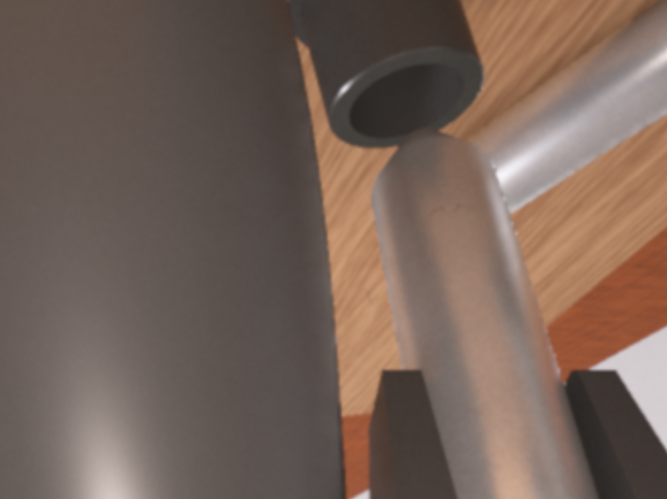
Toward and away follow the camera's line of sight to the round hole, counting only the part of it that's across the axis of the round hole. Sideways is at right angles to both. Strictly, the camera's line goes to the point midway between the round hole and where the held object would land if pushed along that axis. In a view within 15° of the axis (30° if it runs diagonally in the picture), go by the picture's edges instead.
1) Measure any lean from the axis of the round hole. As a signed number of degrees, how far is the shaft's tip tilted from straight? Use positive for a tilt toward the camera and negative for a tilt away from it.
-23°
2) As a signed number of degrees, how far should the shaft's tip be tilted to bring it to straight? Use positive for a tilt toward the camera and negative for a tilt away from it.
+23°
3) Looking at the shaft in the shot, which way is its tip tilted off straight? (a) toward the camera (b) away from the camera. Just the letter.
b
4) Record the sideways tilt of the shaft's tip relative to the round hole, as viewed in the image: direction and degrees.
Right, 2°
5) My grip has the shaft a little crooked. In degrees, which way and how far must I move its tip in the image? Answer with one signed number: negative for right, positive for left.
2°
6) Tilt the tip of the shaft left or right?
Left
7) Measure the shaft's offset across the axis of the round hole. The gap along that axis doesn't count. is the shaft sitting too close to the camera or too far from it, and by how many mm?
too close to the camera, 4 mm
